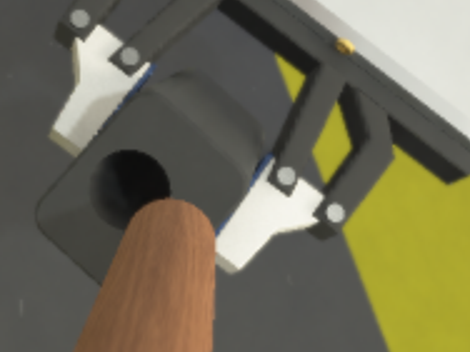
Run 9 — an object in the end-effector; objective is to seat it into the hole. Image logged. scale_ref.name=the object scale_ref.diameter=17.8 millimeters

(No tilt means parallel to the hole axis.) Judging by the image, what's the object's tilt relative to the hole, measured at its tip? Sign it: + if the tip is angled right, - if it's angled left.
-4.4°
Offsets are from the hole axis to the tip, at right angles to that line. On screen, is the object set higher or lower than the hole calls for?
lower
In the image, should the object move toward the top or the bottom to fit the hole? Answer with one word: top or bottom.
top
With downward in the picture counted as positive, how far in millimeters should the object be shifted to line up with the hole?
-6 mm
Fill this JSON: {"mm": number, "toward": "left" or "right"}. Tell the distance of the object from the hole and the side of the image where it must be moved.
{"mm": 12, "toward": "left"}
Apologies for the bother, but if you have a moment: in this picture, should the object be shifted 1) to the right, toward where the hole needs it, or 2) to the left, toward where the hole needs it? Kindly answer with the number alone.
2
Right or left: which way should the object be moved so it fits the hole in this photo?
left
